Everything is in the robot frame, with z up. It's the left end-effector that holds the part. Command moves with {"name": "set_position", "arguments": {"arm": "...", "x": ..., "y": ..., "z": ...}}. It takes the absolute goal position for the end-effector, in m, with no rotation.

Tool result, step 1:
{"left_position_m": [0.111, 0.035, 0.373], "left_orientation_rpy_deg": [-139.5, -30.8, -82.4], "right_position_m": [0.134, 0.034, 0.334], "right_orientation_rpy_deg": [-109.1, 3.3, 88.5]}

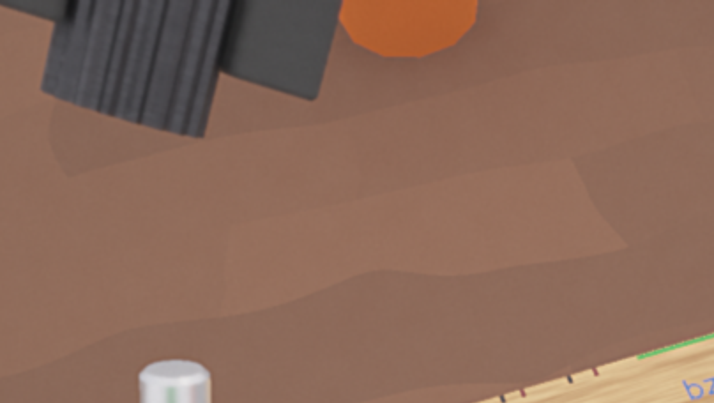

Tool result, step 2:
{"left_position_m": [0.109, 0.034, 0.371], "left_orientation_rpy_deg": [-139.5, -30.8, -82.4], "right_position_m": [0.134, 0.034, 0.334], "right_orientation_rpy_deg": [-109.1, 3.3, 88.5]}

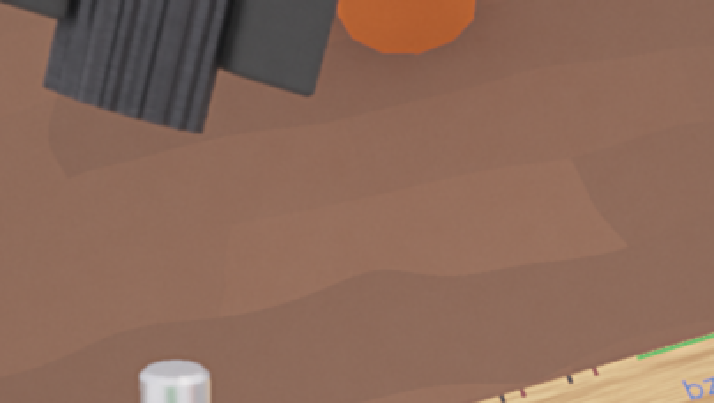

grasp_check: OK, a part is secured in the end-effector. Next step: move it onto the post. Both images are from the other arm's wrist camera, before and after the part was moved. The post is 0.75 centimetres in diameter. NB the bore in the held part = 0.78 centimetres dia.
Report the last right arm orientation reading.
[-109.1, 3.3, 88.5]
